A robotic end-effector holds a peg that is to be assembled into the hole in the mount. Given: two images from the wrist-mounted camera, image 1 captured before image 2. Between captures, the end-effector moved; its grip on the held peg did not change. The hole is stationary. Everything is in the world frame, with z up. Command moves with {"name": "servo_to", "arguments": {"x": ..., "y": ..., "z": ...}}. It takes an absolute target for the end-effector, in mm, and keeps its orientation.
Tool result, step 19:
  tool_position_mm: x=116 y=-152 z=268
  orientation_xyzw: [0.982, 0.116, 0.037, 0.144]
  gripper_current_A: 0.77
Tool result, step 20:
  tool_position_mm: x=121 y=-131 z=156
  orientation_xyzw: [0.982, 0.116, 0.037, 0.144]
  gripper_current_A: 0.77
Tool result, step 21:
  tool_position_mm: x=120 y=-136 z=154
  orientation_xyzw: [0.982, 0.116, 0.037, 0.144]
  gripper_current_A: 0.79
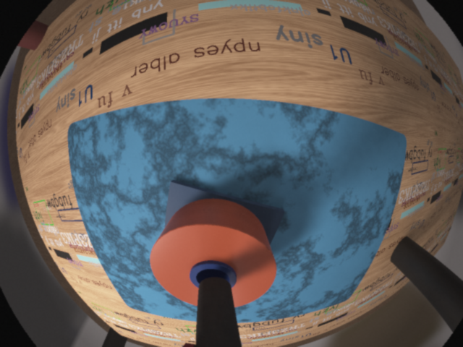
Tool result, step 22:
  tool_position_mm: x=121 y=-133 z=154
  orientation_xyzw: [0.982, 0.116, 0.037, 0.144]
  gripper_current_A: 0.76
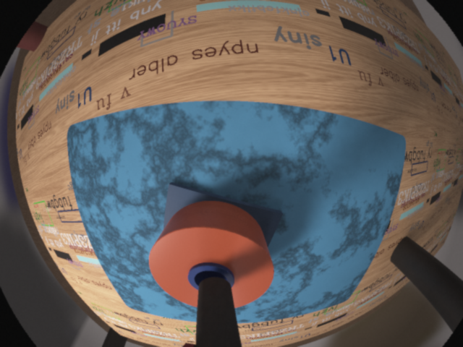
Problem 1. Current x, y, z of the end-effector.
x=121 y=-133 z=154
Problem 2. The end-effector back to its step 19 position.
{"name": "servo_to", "arguments": {"x": 116, "y": -152, "z": 268}}
